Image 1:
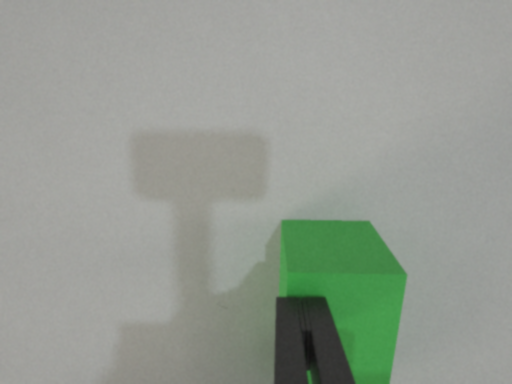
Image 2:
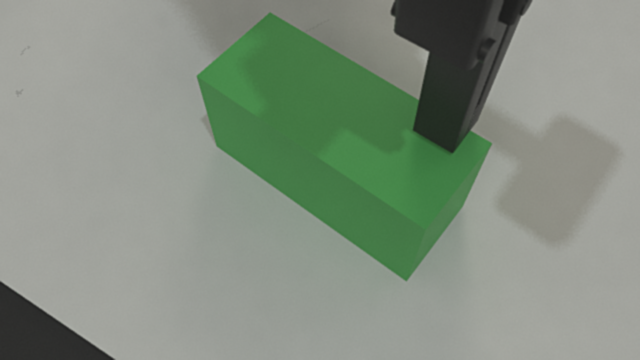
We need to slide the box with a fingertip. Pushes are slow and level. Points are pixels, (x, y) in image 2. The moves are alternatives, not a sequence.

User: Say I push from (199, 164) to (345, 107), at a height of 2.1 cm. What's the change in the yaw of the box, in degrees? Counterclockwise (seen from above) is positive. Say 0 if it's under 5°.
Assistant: -41

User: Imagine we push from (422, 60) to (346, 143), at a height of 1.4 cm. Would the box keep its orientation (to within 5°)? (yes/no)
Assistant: yes

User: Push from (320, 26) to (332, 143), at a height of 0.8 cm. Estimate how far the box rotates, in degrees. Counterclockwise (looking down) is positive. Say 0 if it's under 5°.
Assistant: 22
